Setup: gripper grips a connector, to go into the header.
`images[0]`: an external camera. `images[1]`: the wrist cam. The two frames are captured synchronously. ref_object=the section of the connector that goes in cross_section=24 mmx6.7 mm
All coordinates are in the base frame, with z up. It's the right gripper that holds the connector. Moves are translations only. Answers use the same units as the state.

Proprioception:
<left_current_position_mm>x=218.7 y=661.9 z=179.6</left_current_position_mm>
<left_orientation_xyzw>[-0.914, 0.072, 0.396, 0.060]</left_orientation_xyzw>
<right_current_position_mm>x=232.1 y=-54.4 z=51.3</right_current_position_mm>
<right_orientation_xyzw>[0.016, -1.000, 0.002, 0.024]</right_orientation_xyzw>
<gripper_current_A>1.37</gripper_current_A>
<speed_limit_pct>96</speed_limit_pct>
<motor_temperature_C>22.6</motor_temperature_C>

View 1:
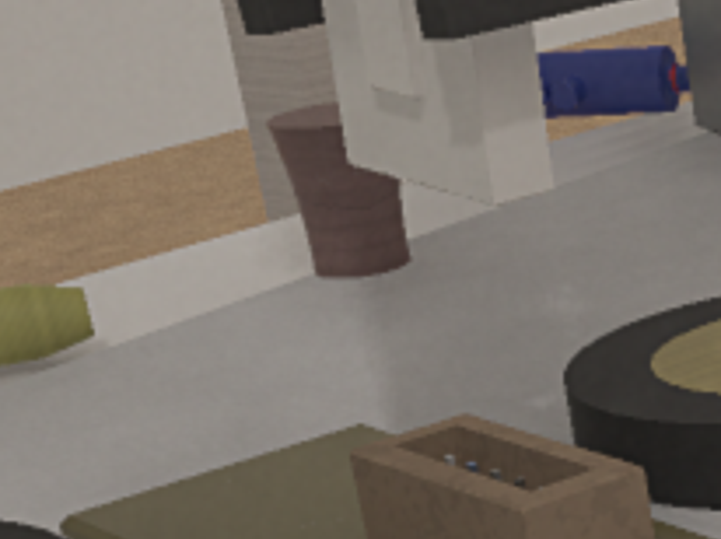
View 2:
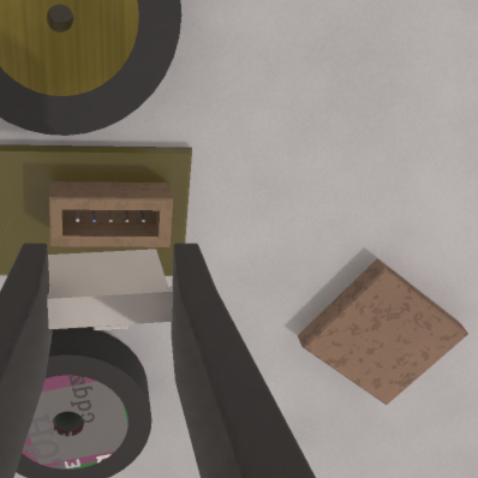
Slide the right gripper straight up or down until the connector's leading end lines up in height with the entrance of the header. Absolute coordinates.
x=232.1 y=-54.4 z=24.7
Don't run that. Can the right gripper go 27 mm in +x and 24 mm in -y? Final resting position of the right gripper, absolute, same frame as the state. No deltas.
x=259.1 y=-78.4 z=51.3
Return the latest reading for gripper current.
1.37 A
